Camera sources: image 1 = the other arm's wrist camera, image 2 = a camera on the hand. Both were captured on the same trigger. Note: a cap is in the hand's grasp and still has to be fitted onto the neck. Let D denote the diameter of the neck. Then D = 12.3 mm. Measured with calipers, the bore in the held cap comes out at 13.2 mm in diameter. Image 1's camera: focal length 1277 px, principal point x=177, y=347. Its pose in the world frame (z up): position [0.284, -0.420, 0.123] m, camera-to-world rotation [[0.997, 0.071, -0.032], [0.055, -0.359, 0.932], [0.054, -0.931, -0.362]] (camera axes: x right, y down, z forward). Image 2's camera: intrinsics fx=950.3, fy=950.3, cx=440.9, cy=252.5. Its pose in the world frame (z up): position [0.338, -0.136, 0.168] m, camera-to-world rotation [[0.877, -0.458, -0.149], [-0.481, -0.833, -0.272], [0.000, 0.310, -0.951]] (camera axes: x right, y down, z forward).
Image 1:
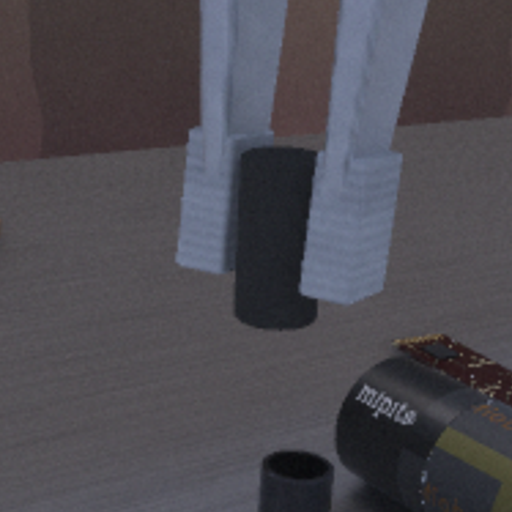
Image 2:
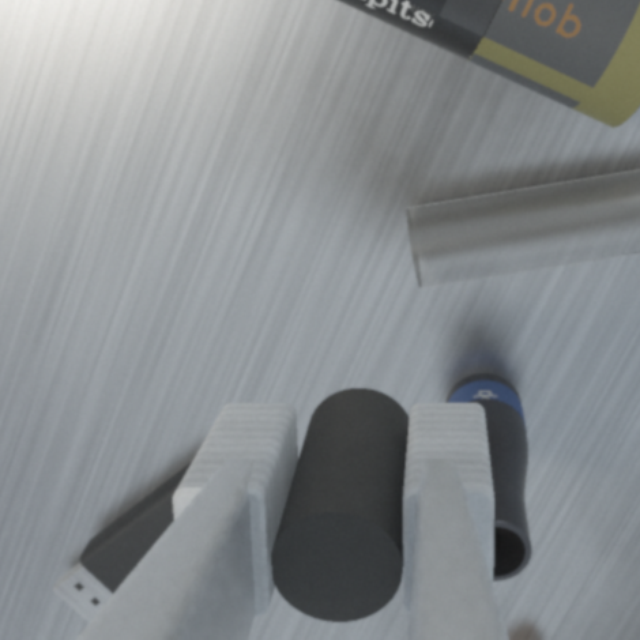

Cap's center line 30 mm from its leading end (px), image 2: x=337, y=564
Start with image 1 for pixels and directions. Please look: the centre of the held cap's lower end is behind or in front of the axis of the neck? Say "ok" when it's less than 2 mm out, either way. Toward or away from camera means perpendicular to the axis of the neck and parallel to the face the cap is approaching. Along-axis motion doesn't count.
Behind
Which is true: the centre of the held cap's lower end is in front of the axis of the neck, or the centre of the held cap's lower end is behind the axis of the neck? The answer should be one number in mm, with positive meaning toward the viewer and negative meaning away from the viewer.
-36.3
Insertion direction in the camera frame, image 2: [0.00, -0.31, 0.95]
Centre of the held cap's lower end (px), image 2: x=360, y=434
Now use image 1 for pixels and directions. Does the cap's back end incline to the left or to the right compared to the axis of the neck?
Left
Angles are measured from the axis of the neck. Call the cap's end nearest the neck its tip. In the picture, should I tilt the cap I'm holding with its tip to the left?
Yes
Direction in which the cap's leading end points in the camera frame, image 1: [-0.03, 0.93, 0.38]
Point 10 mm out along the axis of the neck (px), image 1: x=303, y=410
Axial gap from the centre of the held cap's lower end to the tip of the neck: 13.1 mm
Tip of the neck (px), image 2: x=496, y=552
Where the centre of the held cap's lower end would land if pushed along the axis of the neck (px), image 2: x=367, y=394
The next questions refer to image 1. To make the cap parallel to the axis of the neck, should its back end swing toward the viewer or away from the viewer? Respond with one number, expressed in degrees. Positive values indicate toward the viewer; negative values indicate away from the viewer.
-1
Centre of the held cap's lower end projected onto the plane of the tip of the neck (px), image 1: x=269, y=379
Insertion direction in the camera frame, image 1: [-0.05, 0.93, 0.36]
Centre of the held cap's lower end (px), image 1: x=274, y=315
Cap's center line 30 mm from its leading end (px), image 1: x=283, y=161
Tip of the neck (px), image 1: x=298, y=465
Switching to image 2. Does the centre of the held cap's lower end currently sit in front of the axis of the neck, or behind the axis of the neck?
In front
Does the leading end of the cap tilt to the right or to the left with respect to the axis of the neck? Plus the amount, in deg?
Right, 1 deg
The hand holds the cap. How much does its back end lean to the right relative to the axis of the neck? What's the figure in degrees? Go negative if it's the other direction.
-1
